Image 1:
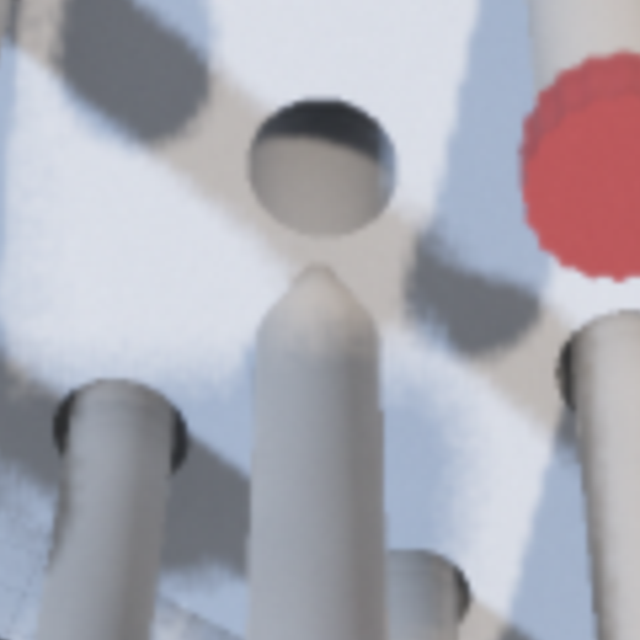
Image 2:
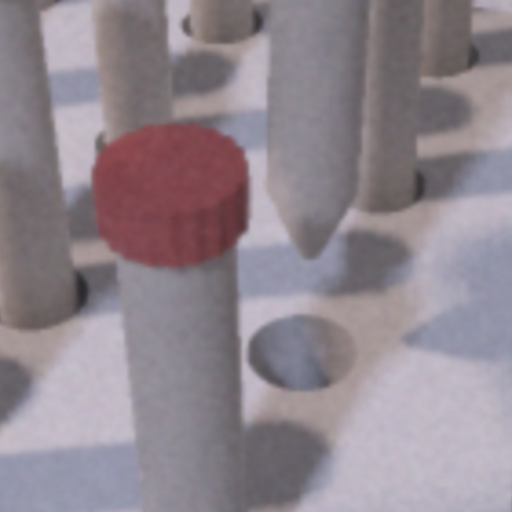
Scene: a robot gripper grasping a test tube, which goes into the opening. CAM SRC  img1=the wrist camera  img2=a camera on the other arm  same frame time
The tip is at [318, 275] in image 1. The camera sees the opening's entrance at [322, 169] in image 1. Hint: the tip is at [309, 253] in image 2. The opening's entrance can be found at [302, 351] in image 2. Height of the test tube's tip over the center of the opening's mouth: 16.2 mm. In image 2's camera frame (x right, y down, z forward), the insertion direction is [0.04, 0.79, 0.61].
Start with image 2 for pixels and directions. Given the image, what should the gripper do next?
It's lined up and straight, so guide it straight in.
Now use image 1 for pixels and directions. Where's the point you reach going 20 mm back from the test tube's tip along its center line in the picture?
[318, 418]
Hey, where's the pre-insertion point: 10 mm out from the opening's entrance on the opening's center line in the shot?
[320, 227]
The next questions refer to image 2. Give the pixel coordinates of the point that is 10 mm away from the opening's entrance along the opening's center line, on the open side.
[301, 293]
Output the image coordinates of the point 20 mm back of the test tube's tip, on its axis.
[315, 113]
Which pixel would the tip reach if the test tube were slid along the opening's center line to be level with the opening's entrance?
[309, 350]
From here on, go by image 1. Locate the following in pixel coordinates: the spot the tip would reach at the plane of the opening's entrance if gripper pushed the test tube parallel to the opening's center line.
[322, 179]
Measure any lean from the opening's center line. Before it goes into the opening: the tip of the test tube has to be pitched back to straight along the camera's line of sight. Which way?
Away from the lens
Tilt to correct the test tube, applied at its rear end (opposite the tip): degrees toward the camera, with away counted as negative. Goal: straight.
2°
